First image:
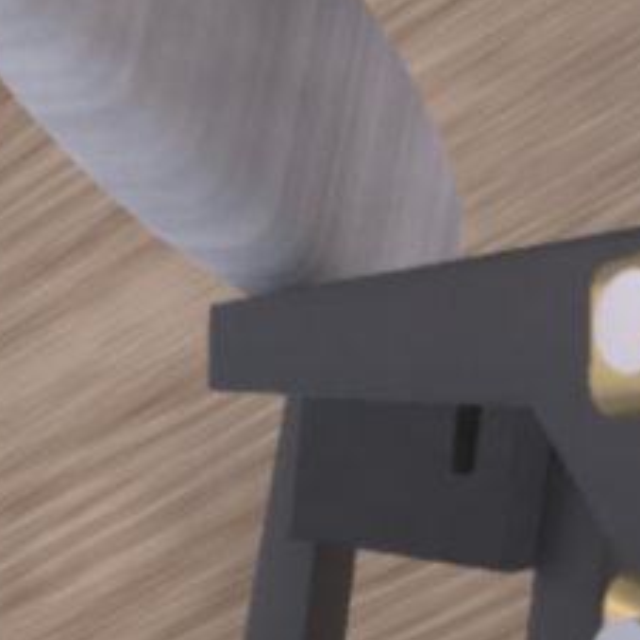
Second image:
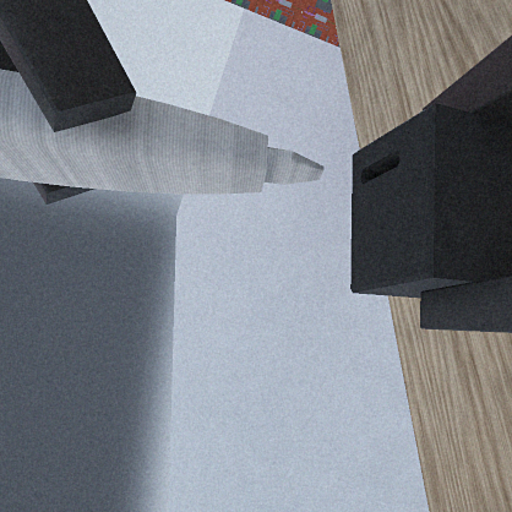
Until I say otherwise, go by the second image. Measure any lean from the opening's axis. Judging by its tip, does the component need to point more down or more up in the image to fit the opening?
down
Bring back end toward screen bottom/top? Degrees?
Toward screen top, 2°
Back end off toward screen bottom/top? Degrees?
Toward screen bottom, 2°
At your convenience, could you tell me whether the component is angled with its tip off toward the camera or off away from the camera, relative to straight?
Toward
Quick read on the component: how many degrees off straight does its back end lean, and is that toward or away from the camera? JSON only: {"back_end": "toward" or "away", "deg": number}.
{"back_end": "away", "deg": 14}
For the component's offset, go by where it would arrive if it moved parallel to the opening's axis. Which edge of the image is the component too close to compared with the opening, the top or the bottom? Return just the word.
bottom
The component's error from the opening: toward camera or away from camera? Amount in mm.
Away from camera, 9.1 mm.
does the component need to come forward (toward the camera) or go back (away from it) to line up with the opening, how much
forward, 9.1 mm
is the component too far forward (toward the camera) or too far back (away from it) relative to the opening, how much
too far back, 9.1 mm
